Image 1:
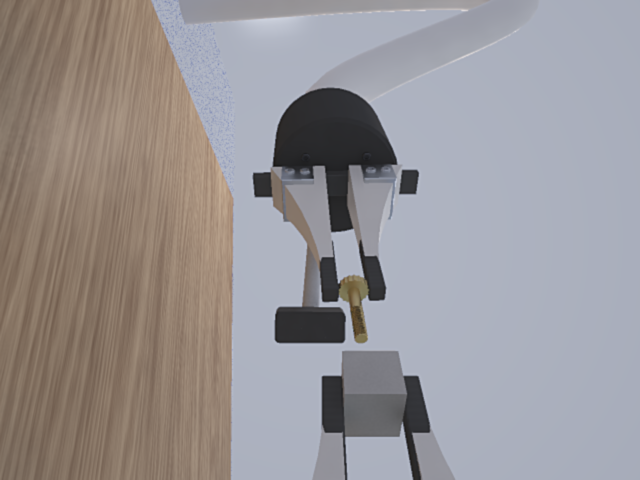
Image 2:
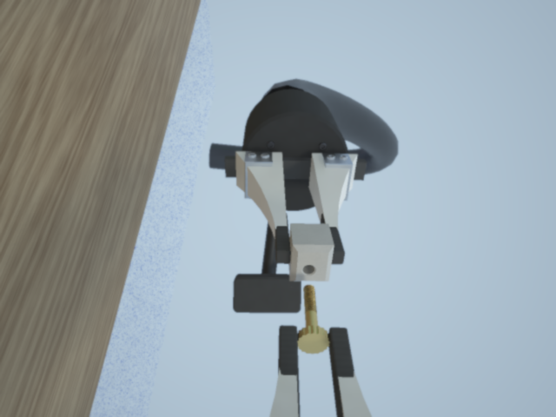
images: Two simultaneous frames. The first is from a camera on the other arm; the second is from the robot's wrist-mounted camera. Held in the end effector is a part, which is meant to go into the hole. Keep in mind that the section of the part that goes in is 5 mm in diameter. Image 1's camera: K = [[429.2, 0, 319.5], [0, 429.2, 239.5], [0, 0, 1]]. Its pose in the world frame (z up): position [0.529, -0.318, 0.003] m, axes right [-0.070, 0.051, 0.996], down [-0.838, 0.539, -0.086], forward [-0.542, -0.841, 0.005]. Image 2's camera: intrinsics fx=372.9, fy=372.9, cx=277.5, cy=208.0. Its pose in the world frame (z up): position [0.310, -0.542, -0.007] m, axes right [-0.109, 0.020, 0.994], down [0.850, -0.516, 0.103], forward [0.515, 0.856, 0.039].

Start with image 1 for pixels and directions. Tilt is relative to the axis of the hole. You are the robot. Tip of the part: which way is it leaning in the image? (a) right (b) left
a
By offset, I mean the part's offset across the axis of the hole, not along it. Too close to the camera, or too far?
Too close.
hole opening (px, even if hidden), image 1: [364, 363]
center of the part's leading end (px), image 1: [361, 339]
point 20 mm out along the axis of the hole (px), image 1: [359, 321]
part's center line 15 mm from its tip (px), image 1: [356, 308]
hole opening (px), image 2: [308, 270]
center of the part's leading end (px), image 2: [308, 288]
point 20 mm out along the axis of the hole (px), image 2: [314, 303]
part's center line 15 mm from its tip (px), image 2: [311, 315]
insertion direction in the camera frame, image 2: [-0.03, -0.52, 0.85]
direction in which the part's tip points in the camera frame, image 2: [0.01, -0.55, 0.84]
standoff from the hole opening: 8 mm
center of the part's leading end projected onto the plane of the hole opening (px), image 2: [307, 275]
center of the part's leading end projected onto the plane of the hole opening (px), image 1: [363, 356]
